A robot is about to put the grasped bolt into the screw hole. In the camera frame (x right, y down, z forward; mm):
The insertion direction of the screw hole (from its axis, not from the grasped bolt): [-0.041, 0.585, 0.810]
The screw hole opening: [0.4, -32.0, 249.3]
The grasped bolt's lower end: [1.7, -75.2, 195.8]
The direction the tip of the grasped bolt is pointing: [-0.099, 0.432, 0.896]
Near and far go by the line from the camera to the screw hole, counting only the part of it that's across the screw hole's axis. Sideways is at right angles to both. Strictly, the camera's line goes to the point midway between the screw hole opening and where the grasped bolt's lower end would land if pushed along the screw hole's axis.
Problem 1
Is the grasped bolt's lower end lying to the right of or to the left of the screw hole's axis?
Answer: left
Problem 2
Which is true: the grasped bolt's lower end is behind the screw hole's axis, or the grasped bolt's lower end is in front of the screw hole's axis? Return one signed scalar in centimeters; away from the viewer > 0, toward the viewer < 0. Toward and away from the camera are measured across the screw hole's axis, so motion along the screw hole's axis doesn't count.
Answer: 0.37
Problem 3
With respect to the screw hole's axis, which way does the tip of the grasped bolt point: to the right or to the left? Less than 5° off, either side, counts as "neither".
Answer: neither
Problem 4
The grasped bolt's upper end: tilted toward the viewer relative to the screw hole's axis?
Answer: yes
